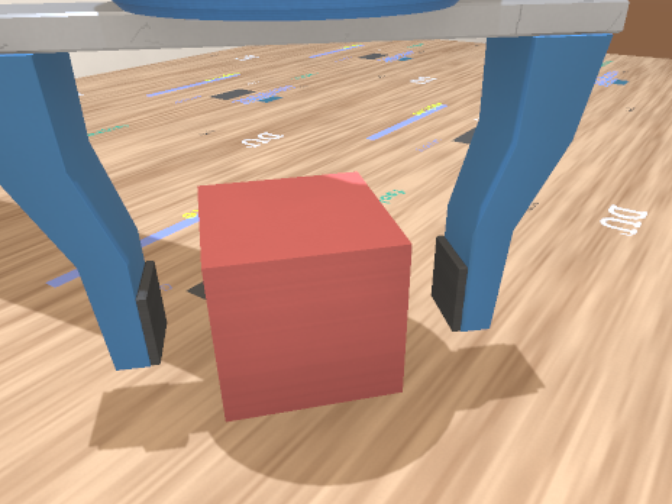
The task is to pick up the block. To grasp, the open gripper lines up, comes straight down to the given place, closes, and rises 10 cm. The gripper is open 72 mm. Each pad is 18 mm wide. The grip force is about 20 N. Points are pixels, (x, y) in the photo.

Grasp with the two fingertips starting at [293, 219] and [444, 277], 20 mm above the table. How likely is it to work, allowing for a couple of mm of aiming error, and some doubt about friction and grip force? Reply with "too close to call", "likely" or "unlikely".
unlikely
